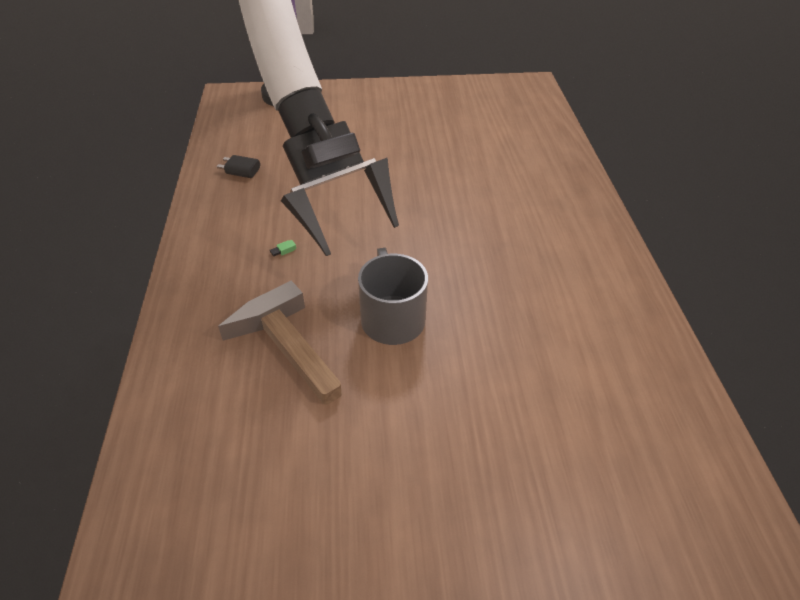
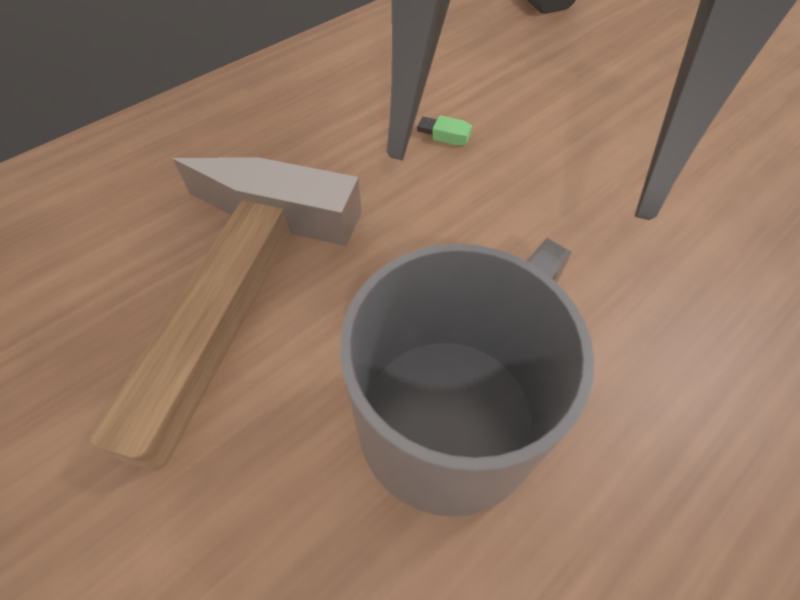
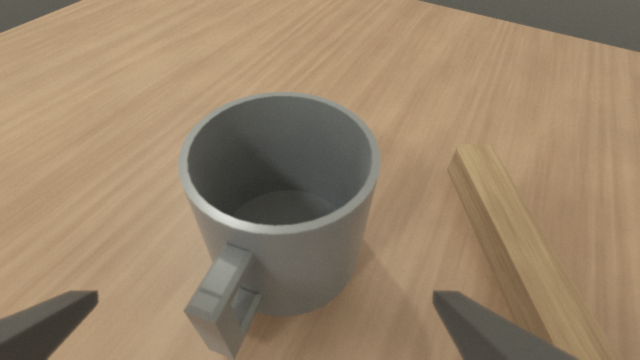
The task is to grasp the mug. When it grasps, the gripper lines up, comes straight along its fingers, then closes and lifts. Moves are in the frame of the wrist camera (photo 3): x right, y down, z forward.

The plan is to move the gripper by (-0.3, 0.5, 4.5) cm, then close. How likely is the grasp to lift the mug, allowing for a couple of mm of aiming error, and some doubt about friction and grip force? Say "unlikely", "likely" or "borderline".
likely

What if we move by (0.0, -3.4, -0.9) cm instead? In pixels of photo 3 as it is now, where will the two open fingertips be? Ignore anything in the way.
(76, 171) and (443, 176)

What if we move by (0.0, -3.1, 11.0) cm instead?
(216, 181) and (373, 183)

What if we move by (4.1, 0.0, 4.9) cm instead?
(271, 256) and (490, 257)

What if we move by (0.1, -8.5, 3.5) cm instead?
(158, 37) and (405, 44)

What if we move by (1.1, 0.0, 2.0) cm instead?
(168, 275) and (444, 276)
